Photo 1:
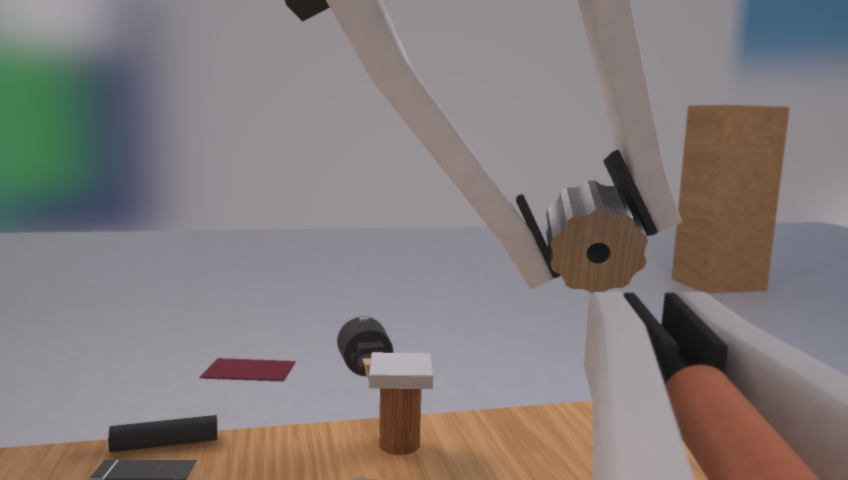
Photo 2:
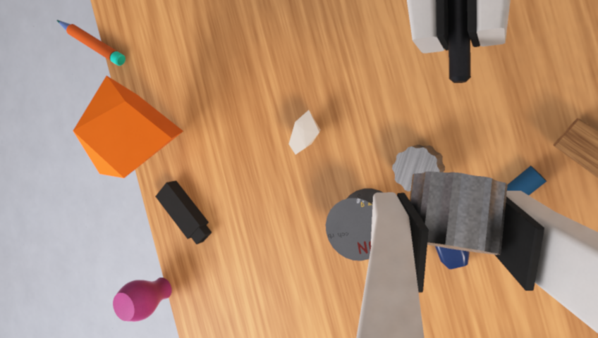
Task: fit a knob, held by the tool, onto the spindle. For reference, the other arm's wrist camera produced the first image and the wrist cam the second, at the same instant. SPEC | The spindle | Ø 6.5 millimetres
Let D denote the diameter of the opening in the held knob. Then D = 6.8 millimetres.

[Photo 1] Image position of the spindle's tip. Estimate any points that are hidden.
(628, 308)

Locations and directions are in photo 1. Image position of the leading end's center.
(598, 253)

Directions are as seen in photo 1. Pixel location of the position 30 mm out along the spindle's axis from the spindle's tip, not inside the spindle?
(596, 267)

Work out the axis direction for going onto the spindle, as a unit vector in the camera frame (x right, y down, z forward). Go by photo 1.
[0.00, 0.29, -0.96]

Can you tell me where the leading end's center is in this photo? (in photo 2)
(458, 181)

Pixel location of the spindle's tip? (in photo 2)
(459, 82)

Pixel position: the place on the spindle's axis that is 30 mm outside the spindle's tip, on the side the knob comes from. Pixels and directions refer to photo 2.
(461, 177)

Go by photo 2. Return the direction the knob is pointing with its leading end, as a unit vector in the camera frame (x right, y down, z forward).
[0.16, -0.98, 0.15]

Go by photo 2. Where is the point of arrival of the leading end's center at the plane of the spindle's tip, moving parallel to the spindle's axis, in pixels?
(457, 79)

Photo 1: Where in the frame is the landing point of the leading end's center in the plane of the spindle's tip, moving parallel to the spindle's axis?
(631, 292)

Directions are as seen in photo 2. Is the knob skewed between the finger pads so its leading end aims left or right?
right

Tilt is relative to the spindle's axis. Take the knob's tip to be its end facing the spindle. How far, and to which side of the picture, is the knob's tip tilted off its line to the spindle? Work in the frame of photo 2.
7° to the right

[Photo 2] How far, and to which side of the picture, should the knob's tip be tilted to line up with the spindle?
7° to the left

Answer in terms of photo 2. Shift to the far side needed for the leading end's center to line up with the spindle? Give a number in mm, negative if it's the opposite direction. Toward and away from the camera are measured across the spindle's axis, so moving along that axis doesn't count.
3.9

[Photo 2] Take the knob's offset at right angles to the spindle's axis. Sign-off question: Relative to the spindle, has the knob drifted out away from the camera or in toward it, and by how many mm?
In toward the camera, 3.9 mm

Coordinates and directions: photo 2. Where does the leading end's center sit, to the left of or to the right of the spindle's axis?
left

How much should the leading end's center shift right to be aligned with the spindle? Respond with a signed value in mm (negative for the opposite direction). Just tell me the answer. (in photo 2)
0.8

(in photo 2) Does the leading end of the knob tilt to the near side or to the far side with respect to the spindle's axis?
far side

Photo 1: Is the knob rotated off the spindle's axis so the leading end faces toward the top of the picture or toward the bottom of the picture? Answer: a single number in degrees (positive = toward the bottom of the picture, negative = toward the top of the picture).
11

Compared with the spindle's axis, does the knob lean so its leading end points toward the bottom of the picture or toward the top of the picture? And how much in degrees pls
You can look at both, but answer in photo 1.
down, 11°
